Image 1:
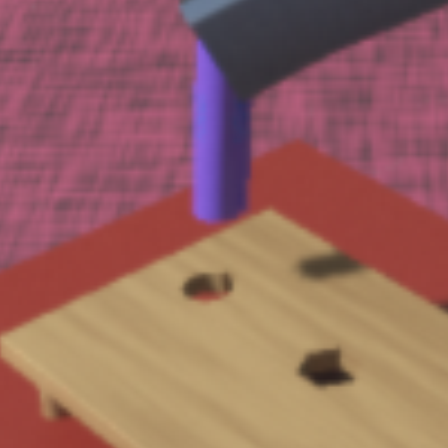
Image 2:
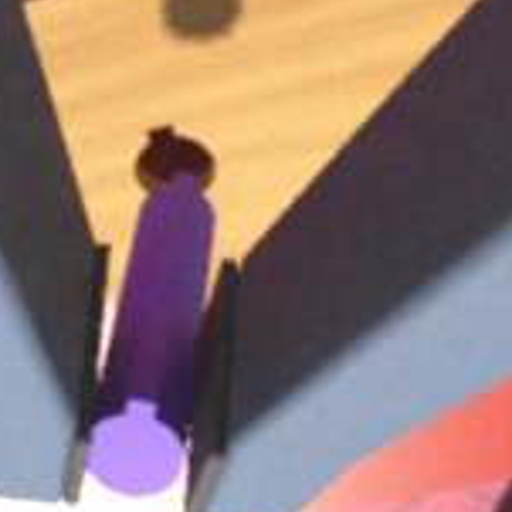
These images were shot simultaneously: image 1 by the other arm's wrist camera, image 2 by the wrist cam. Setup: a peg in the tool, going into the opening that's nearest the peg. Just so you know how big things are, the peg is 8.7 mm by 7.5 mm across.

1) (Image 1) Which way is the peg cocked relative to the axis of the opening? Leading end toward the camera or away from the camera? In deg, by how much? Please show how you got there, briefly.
If it were straight, the peg would be seen about 59° from end-on
It's seen about 65° from end-on
Its tail end leans 65 - 59 = 6° away from the camera, so its leading end points toward the camera
Final answer: toward, 6 degrees
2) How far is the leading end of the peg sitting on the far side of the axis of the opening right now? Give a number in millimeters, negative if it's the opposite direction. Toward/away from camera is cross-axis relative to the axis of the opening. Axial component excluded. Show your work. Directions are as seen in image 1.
Image 1: leading end at (217, 212), opening at (207, 287)
Image 2: leading end at (177, 219), opening at (175, 169)
Let g be the gap along the axis, d the offset away from image 1's camera, and s the offset to the right in image 1
s ≈ 2.7 mm
In image 1 it looks 11.9 mm out along the axis: 0.83 g + 0.56 d = 11.9
In image 2 it looks 0.2 mm across the axis (right is positive): -0.96 d + 0.27 s = 0.2
Solving: g = 14.0 mm, d = 0.6 mm
Final answer: 0.6
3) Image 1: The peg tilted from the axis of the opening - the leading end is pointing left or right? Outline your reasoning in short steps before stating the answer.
Leading end at (217, 212)
20 mm back along its center line: (219, 96)
If it were straight, that would be at (207, 102)
The difference has a component of 13.2 px right
At about 6.46 px/mm, that's 13.2 / 6.46 = 2.0 mm
Its tail end leans asin(2.0 / 20) = 6° that way, so its leading end points left
Final answer: left
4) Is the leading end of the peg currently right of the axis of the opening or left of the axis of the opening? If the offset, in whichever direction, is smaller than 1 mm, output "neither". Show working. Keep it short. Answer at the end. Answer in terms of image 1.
Leading end at (217, 212), opening at (207, 287)
Gap along the axis ≈ 14.1 mm
Pushed straight in, it lands at (224, 283)
Its miss has a component of 16.6 px right
Scale that way ≈ 6.04 px/mm
Offset = 16.6 / 6.04 = 2.7 mm
Final answer: right
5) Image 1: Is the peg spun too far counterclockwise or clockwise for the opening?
Clockwise
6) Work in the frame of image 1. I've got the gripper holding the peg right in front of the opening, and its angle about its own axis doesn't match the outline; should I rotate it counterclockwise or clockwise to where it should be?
Rotate it 27° counterclockwise.
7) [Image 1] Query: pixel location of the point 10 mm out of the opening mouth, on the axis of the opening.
(202, 236)
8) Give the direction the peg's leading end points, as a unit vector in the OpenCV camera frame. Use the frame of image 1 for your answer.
[-0.09, 0.89, 0.45]
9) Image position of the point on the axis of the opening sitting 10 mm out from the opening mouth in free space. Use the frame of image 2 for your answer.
(174, 220)
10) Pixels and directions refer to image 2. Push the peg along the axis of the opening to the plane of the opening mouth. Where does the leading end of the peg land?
(177, 146)
